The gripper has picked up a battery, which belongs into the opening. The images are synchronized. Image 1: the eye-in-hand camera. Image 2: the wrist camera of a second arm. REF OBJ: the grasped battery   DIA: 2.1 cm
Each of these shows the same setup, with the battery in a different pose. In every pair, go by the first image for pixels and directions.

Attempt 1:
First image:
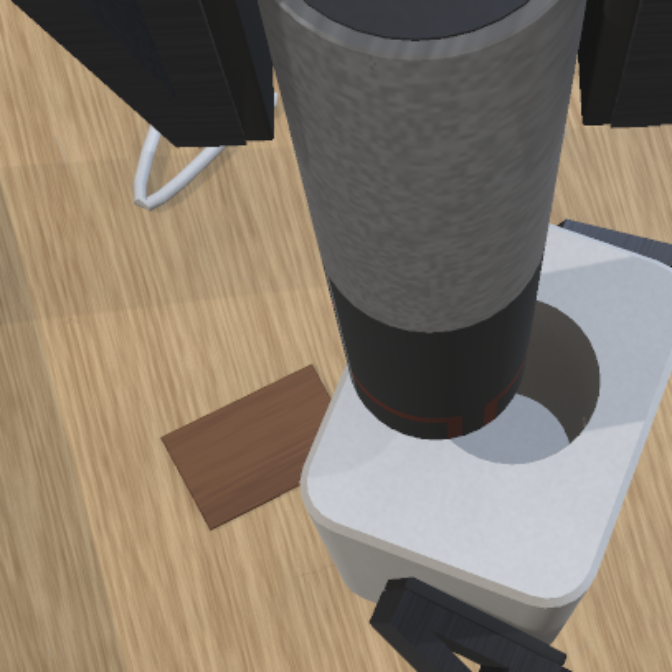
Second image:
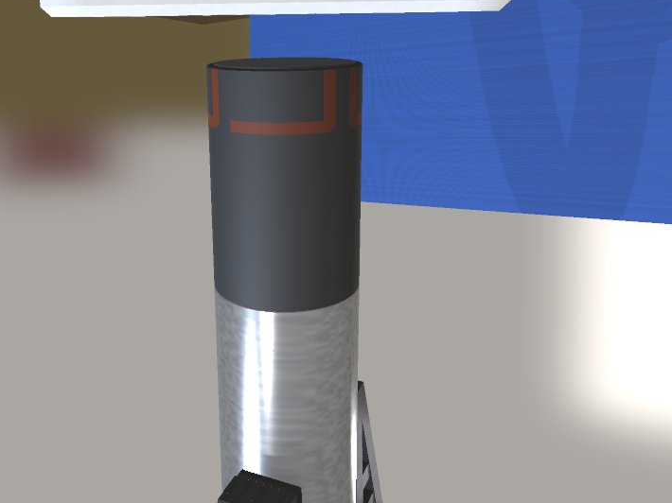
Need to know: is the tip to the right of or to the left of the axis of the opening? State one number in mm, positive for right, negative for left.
-9.2

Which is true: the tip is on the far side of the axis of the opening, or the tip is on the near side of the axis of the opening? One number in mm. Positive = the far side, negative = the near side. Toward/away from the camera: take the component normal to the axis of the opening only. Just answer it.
0.2

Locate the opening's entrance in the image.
[512, 379]

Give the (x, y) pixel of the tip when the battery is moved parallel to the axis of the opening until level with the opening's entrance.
[437, 374]

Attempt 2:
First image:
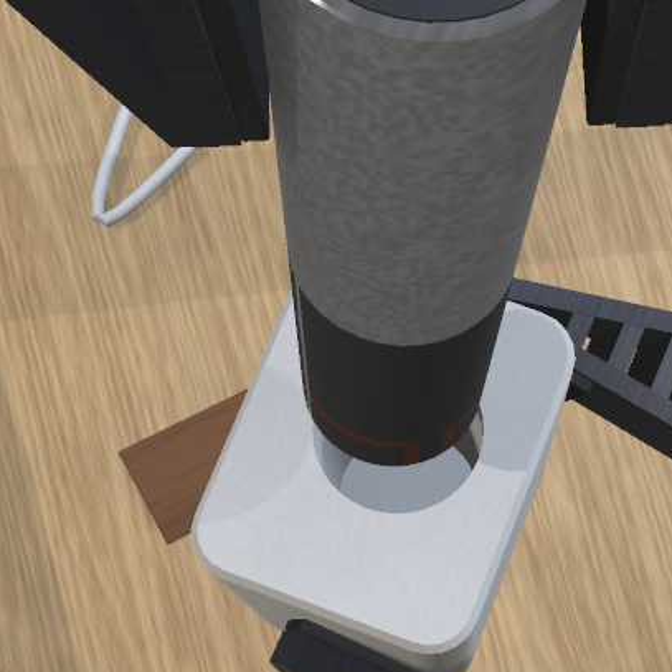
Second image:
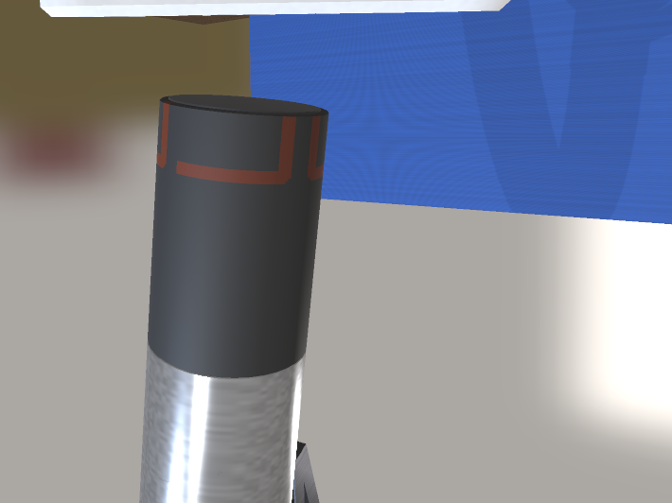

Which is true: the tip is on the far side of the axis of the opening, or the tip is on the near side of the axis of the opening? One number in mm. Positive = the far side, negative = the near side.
2.3

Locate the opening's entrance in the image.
[397, 430]

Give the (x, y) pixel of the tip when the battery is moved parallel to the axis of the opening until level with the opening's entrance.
[397, 412]

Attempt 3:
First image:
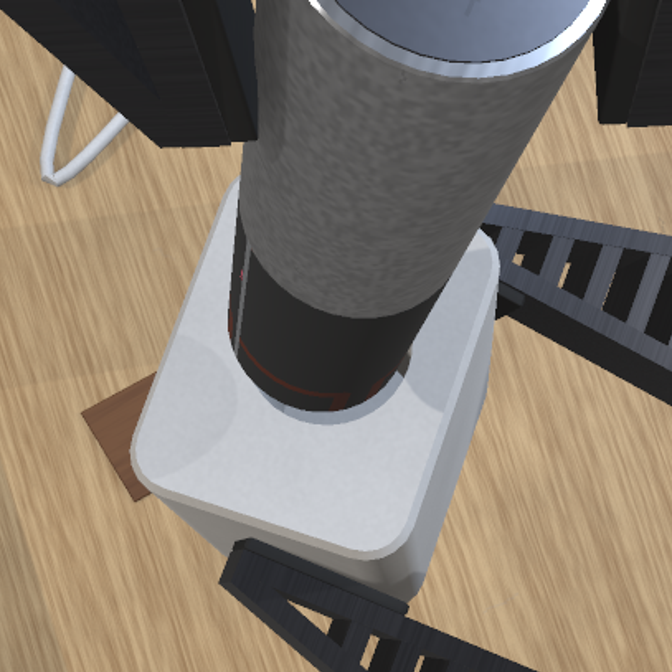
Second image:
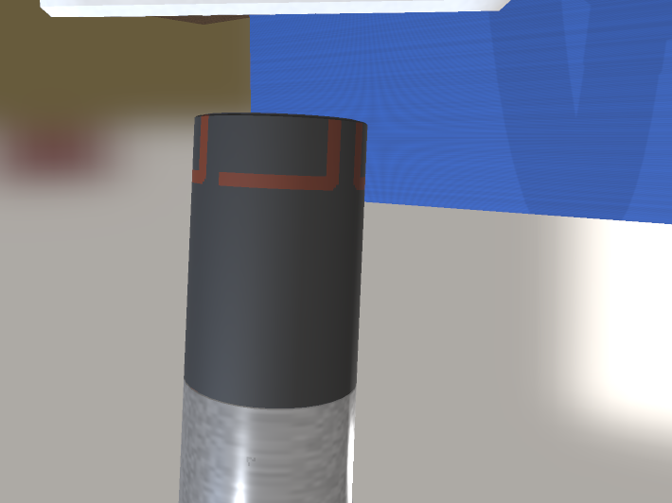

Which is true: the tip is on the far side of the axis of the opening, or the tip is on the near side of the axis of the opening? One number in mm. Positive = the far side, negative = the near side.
-2.5

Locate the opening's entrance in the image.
[328, 343]

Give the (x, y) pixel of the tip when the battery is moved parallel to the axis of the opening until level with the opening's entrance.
[329, 362]

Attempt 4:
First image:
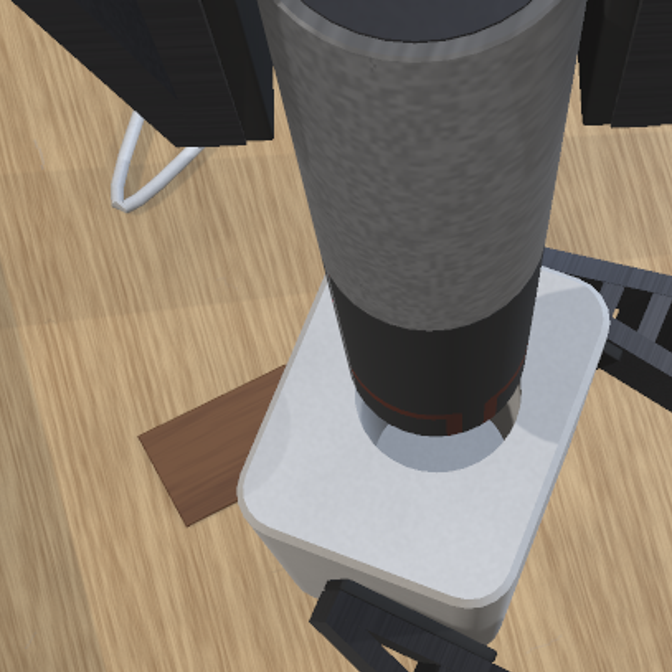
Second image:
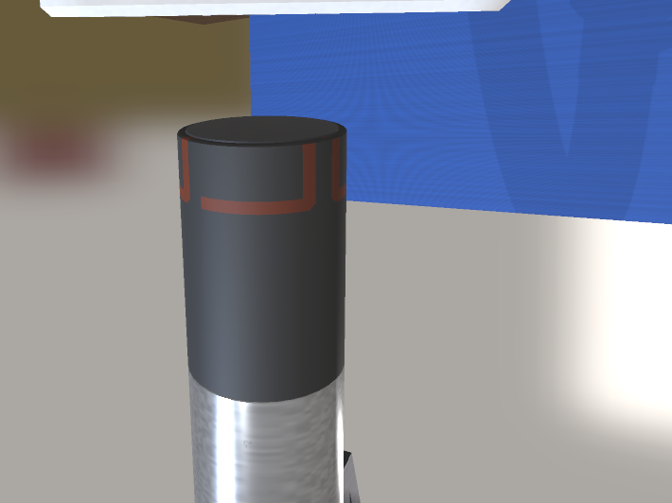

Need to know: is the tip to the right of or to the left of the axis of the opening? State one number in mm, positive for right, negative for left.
0.0

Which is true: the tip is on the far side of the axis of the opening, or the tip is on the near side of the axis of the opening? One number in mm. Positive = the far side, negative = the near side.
0.0

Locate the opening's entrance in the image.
[437, 391]

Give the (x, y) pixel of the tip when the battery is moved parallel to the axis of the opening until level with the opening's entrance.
[437, 391]

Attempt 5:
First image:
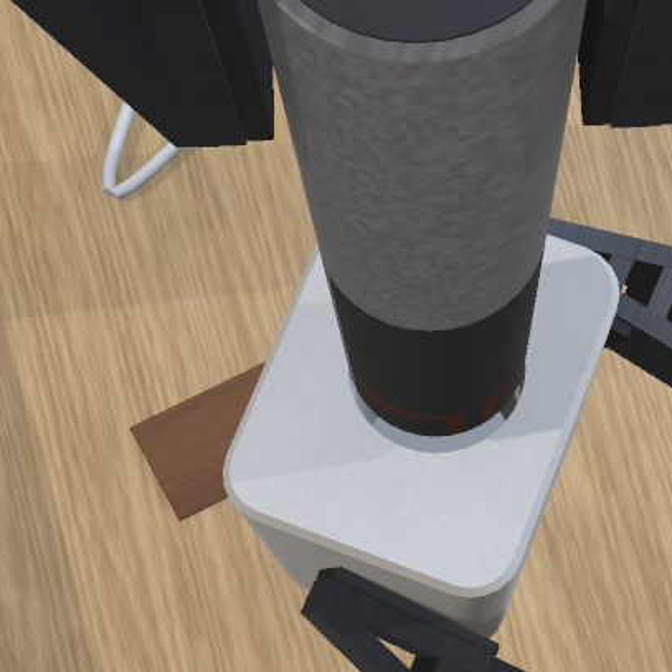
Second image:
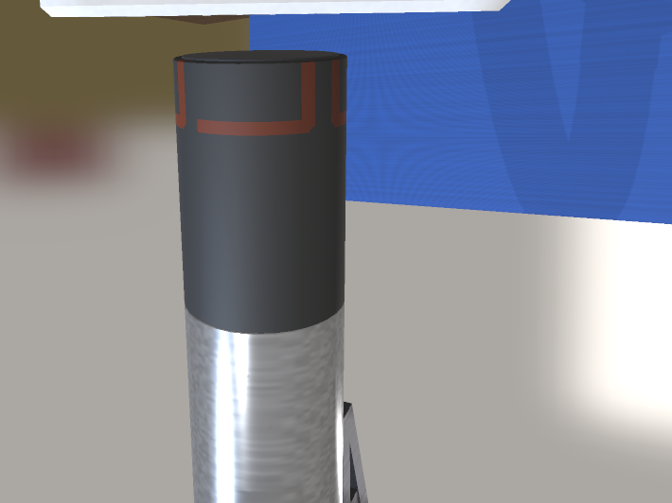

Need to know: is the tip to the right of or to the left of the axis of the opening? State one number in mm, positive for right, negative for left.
0.0

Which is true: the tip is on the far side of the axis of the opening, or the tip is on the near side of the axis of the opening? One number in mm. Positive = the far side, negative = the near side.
0.1

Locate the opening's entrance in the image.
[436, 367]

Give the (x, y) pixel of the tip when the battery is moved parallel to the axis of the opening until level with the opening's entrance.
[436, 366]
